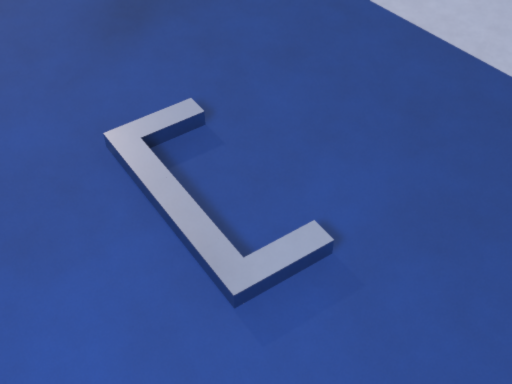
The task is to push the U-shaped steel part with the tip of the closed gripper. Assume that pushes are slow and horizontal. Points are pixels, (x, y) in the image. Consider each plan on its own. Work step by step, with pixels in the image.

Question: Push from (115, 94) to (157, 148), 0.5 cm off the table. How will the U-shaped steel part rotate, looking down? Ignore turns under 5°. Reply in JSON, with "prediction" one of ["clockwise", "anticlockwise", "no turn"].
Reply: Center of mass: (193, 196)
Looking along the push, its line passes 0.1 cm left of the center of mass.
That leaves almost no lever to turn it.
Answer: {"prediction": "no turn"}

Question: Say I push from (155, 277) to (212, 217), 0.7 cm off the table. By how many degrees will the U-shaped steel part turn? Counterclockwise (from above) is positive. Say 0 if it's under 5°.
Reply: Center of mass: (193, 196)
Looking along the push, its line passes 1.9 cm right of the center of mass.
Pushing on the right turns it counterclockwise.
Answer: 15
